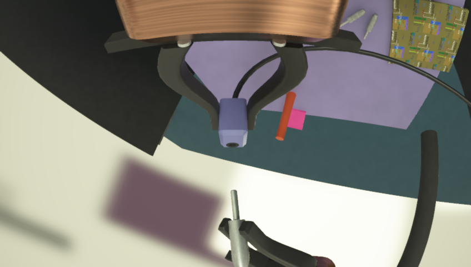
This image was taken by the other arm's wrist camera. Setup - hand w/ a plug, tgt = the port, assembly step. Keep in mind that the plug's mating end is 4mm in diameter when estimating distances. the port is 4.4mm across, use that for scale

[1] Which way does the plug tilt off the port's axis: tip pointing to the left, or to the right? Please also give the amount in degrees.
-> left, 5.5 degrees

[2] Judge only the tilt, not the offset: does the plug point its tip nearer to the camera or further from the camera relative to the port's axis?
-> further

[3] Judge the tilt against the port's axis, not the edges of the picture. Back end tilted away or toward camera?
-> toward
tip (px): [233, 190]
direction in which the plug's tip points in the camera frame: [-0.10, -0.86, 0.49]
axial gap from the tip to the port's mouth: 29.4 mm
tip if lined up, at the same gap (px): [232, 190]
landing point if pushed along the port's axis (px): [233, 143]
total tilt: 7.6 degrees
